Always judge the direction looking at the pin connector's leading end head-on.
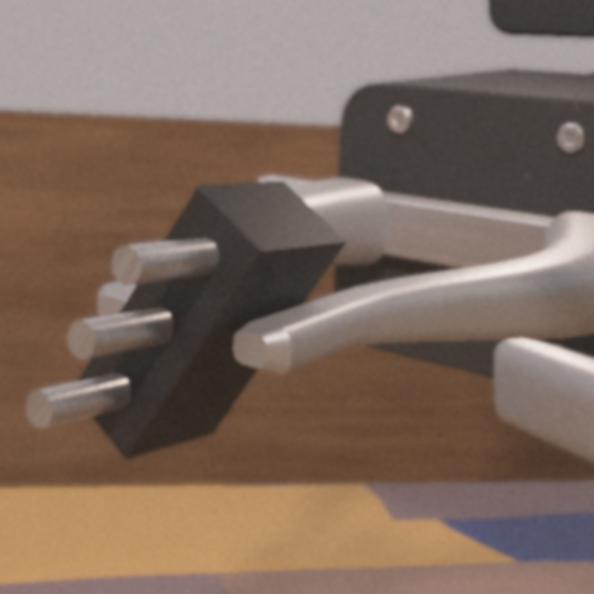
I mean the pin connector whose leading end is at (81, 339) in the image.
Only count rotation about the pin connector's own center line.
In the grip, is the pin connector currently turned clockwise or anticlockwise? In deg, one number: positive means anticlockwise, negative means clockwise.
-32
